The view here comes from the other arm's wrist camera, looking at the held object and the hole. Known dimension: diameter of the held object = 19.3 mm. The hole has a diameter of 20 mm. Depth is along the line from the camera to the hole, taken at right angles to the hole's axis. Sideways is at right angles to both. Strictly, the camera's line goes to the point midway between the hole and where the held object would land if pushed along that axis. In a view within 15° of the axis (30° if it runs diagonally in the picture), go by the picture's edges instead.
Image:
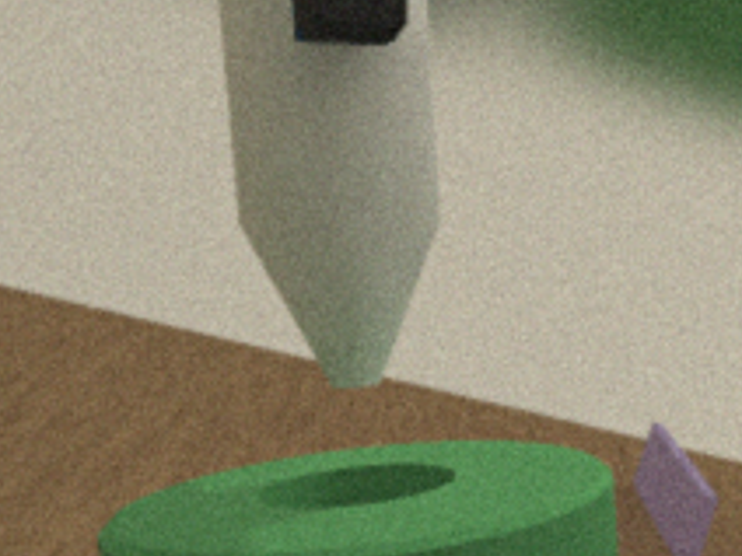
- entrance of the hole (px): (357, 484)
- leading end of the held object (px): (356, 383)
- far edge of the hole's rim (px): (356, 466)
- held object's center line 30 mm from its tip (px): (333, 97)
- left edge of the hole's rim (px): (254, 496)
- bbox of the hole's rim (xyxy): [254, 463, 455, 508]
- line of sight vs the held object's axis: 80 degrees
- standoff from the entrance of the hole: 11 mm
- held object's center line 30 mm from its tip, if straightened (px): (330, 98)
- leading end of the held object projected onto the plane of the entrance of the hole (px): (365, 483)
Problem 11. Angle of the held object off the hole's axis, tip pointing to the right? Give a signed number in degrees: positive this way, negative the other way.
-1
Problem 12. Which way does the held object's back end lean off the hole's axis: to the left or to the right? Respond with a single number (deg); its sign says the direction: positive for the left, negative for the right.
-1
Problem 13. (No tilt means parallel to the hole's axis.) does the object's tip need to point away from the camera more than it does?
no
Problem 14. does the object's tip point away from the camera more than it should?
yes
